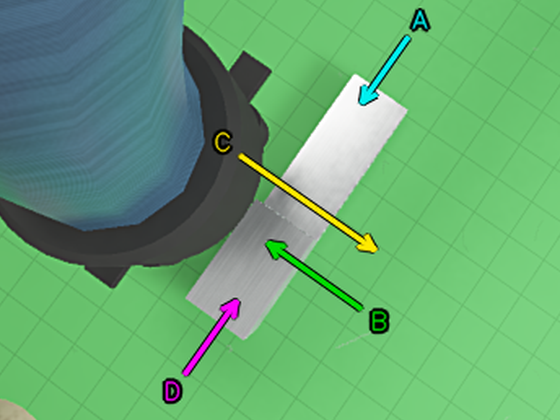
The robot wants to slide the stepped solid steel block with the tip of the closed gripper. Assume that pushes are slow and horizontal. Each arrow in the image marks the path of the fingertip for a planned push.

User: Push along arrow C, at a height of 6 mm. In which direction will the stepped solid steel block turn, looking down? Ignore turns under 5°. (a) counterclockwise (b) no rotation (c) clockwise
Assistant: c
